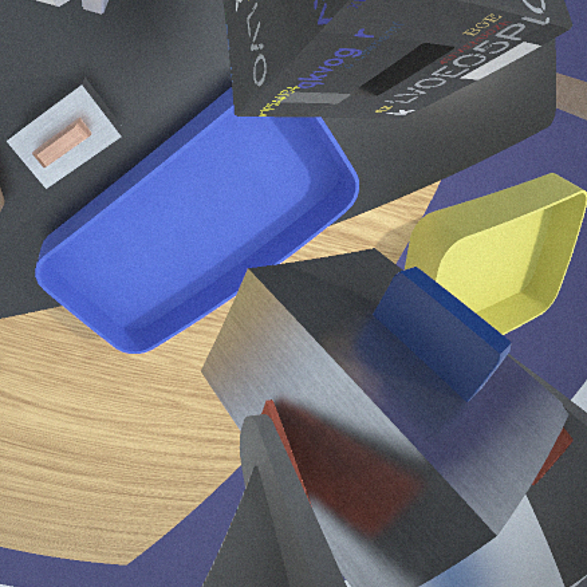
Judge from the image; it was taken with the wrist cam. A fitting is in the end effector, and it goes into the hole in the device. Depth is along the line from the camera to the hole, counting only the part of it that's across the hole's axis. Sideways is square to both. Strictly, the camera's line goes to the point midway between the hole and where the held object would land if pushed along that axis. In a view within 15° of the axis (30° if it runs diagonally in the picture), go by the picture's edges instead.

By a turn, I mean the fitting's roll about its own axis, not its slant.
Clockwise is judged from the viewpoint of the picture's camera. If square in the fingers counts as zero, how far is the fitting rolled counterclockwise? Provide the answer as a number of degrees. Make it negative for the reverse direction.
20

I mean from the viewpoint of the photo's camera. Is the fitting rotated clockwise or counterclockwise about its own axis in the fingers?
counterclockwise

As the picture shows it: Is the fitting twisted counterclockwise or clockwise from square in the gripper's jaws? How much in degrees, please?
counterclockwise, 20 degrees

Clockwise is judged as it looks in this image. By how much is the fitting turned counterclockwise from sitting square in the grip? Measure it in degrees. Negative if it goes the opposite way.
20
